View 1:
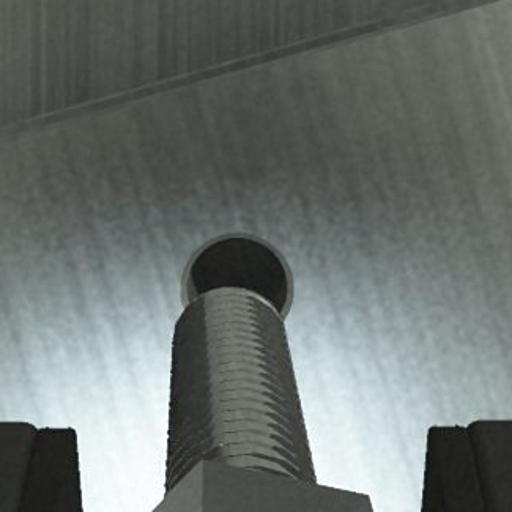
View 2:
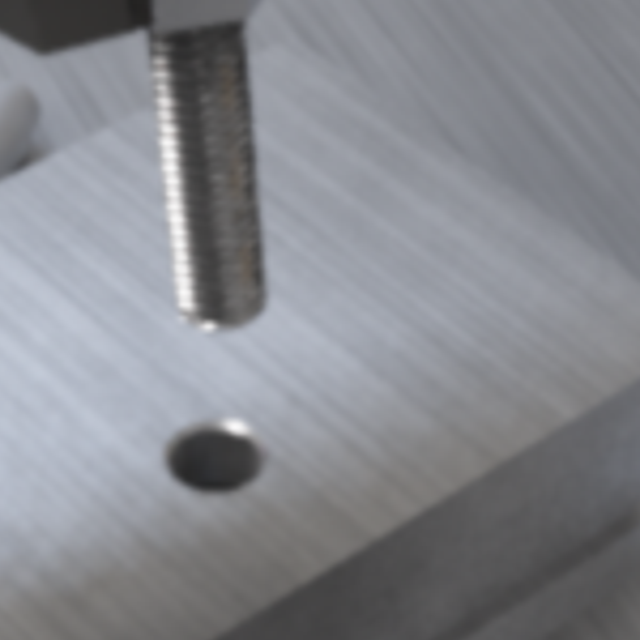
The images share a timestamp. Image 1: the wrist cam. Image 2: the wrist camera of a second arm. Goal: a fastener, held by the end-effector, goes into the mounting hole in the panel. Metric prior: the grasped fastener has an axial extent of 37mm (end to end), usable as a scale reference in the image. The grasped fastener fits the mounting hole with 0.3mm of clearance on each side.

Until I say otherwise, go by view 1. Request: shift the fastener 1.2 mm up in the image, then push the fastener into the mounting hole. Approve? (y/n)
No. That move goes the wrong way. Tilt the fastener's back end 3° left and 5° up in the image, pivoting on its tip. Move the fastener 1.2 mm down in the image. Then guide it straight in.
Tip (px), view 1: (229, 340)
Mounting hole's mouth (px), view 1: (237, 289)
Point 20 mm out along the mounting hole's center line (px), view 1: (233, 361)
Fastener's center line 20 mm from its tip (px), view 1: (240, 482)
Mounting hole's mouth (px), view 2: (215, 456)
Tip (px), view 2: (222, 305)
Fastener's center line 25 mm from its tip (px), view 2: (198, 55)
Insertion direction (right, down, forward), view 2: [0.01, 0.68, 0.73]
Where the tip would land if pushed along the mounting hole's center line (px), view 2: (223, 463)
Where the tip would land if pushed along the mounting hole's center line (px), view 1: (233, 275)

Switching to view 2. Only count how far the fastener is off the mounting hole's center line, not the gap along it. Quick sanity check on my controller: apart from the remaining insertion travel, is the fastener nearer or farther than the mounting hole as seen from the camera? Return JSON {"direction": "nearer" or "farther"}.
{"direction": "nearer"}

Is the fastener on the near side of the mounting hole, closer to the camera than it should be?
Yes

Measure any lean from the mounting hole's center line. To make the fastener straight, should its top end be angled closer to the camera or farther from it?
It should be angled closer to the camera.

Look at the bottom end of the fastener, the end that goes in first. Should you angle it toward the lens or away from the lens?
away

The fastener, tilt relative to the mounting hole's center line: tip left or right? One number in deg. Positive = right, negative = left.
4

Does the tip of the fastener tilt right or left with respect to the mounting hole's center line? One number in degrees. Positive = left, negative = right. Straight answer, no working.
-4
